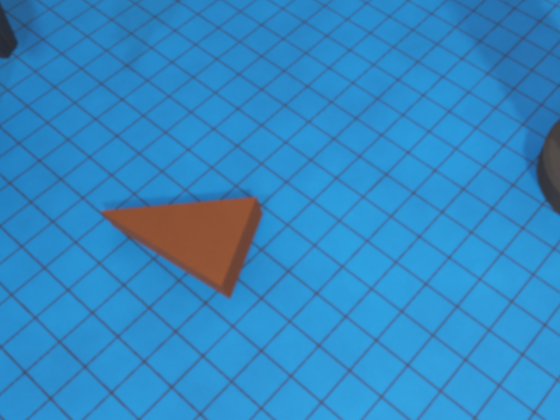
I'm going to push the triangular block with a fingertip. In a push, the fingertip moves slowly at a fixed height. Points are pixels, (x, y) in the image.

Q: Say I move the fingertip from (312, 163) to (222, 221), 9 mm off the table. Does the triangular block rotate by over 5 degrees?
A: Yes
